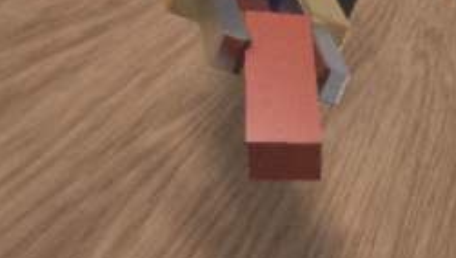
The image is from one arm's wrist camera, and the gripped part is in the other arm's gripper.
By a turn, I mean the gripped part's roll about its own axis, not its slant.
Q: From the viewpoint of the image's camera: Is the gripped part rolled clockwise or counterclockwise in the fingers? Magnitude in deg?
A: Counterclockwise, 23 degrees
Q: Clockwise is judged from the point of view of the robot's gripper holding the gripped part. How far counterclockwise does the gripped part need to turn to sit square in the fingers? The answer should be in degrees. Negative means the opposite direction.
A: 23
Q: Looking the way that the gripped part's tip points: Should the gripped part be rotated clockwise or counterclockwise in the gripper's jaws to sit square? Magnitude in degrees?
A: Counterclockwise, 23 degrees
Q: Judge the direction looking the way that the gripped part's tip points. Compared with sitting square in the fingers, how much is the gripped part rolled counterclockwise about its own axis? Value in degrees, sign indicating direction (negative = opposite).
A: -23
